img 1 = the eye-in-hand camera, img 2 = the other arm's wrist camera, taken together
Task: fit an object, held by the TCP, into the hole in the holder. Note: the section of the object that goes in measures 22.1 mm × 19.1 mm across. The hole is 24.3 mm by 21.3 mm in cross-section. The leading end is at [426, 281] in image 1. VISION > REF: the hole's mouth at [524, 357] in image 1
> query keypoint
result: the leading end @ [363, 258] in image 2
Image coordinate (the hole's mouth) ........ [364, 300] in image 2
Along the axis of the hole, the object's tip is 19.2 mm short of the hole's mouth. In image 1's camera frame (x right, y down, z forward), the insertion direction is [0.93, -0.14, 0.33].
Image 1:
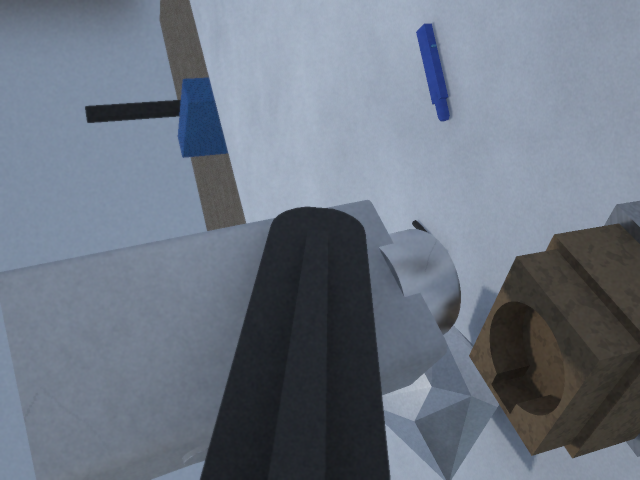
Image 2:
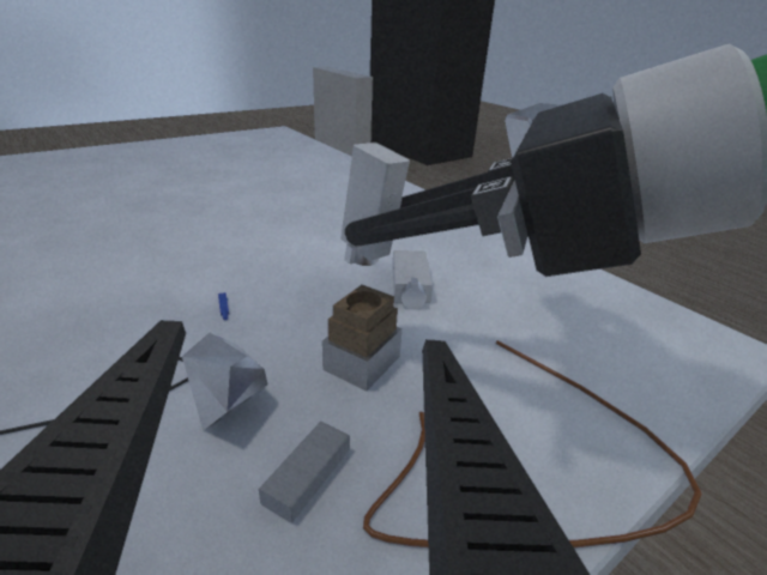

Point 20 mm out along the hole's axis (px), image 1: [430, 380]
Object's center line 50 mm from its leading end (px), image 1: [137, 362]
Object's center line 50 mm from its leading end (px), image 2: [376, 179]
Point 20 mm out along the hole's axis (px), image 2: [364, 271]
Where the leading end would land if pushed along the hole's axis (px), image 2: [362, 285]
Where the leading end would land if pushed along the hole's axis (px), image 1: [517, 264]
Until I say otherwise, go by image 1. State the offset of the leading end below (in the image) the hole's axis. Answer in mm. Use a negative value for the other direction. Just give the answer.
-16.8
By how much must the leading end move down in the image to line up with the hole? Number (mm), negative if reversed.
16.8
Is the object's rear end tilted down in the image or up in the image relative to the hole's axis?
Down
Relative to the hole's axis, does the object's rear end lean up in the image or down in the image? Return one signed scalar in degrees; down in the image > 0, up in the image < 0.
4.8
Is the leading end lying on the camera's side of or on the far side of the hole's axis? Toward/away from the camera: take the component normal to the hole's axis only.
Camera's side
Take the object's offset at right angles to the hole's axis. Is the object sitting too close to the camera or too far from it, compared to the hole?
Too close
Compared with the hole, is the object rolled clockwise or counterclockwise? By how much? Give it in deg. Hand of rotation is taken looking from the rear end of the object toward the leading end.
Clockwise, 15.5 degrees
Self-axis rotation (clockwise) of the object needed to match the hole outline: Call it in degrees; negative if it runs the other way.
-15.5
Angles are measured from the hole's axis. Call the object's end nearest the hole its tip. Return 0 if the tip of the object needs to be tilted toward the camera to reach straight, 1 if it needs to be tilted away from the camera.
0
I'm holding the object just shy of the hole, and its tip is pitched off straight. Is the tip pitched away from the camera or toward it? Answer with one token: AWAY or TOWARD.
AWAY
